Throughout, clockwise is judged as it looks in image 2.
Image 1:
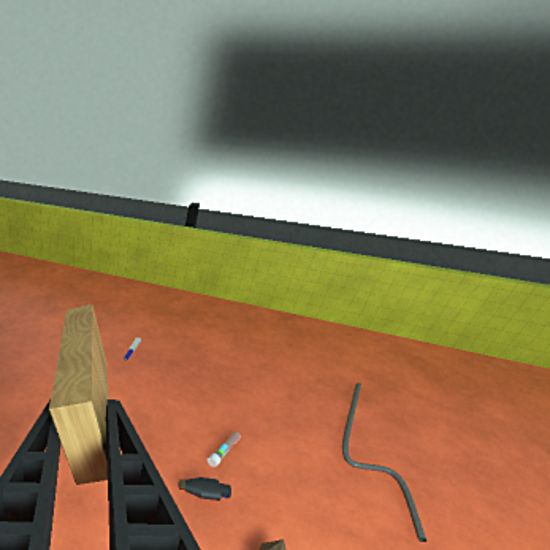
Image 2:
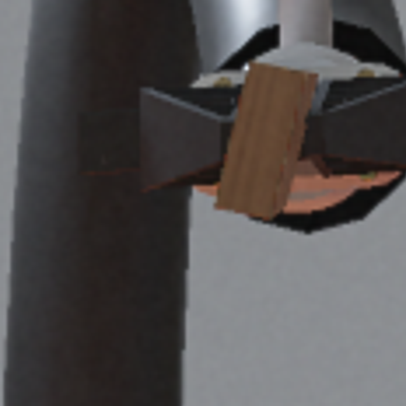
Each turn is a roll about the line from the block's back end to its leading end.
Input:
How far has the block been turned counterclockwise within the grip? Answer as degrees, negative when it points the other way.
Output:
-15
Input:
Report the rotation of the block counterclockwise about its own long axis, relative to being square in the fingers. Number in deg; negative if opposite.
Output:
-15
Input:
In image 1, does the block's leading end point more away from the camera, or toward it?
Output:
Away
